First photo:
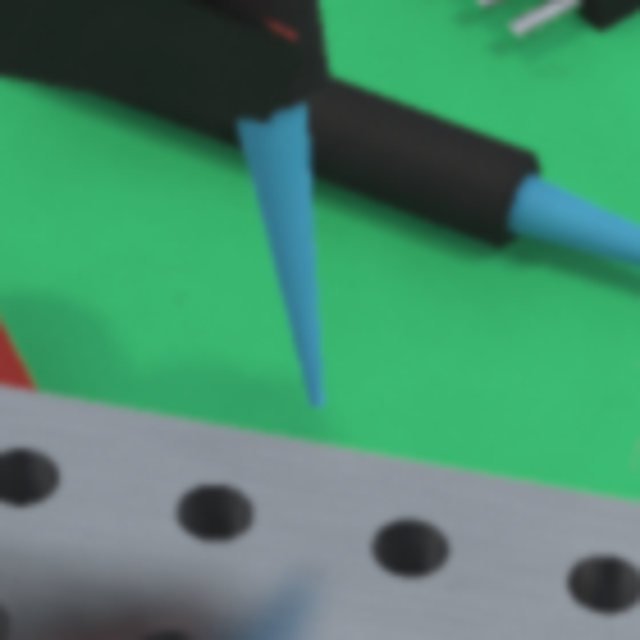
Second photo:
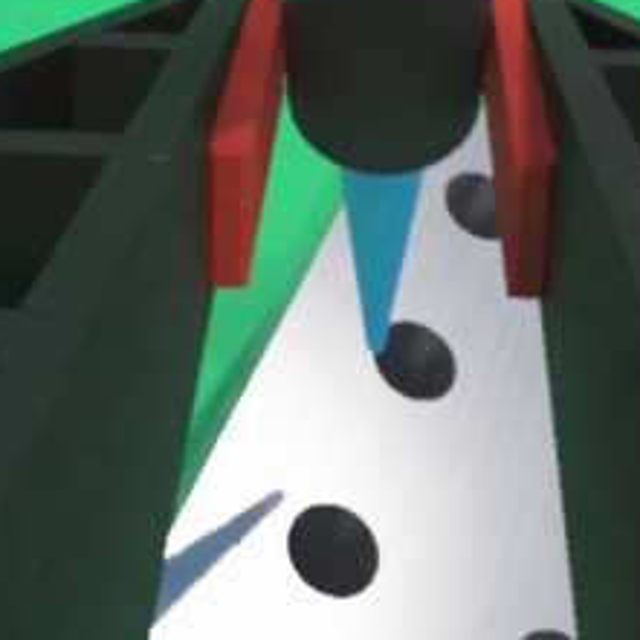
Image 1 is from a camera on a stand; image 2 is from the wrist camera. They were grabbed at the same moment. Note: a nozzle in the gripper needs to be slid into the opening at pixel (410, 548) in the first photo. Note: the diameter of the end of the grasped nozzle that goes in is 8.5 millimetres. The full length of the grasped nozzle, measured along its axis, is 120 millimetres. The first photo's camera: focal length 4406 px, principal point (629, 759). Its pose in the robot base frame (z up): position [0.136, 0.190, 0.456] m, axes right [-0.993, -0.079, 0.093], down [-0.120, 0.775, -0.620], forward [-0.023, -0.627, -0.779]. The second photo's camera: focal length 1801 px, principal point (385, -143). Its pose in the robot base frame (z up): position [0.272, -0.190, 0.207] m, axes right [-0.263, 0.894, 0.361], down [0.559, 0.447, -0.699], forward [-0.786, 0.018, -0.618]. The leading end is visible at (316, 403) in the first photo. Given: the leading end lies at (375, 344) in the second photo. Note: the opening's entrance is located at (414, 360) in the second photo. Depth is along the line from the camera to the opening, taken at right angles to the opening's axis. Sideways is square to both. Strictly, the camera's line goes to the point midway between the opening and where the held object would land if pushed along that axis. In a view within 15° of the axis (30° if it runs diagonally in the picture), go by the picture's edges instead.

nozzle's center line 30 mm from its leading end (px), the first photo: (280, 175)
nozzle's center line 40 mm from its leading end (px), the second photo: (384, 104)
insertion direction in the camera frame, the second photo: [-0.36, 0.70, 0.62]
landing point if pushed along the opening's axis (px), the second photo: (318, 429)
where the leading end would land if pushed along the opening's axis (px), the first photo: (312, 492)

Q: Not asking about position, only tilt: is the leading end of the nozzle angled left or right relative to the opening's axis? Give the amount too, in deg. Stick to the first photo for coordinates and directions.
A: right, 11°

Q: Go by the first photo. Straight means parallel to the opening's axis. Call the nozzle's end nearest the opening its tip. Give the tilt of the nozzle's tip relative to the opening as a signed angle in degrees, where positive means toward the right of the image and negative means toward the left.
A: +11°

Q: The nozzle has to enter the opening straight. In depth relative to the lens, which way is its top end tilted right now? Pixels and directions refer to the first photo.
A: Away from the lens

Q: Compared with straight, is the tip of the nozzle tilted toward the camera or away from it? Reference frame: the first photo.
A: The tip is tilted 18° toward the camera.

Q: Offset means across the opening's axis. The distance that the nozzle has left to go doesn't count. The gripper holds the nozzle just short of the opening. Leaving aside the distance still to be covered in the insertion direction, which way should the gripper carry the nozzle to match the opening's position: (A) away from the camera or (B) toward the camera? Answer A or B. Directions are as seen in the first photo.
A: B

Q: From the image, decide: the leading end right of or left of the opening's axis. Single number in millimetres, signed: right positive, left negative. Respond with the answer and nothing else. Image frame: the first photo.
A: -12.3

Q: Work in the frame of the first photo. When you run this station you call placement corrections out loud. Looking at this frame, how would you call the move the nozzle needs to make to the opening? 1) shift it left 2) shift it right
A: 2

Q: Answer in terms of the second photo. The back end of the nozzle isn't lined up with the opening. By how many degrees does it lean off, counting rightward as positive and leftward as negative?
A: -14°

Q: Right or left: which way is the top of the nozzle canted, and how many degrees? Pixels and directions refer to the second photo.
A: Left, 14 degrees

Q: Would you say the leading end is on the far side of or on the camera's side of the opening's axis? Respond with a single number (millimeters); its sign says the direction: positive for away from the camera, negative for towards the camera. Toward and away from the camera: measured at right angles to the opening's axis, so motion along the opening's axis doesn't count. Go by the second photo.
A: -14.1

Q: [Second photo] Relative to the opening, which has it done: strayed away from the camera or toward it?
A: toward

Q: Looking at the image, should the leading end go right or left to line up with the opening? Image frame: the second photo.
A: right
